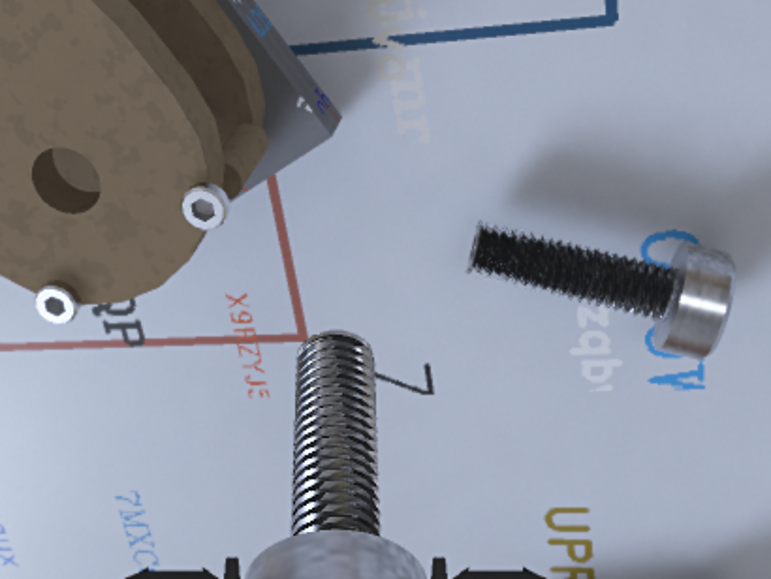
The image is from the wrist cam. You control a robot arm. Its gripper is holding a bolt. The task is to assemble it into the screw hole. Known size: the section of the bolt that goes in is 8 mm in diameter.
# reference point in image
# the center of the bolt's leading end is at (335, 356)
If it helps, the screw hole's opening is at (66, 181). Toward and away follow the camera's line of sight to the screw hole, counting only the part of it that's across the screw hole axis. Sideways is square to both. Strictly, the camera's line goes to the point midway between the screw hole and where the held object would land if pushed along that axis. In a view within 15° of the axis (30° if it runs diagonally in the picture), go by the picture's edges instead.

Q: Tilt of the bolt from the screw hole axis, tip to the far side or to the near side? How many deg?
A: near side, 3°
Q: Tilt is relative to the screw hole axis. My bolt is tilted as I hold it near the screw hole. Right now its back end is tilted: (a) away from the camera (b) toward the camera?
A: a
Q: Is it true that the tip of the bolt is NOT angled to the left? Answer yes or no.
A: no
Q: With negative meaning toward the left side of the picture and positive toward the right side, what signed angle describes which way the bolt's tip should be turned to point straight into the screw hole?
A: +15°
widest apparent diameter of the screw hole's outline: 74 px
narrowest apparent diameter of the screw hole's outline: 60 px
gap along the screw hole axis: 22.3 mm
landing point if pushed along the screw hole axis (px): (374, 252)
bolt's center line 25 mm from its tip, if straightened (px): (274, 521)
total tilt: 15°
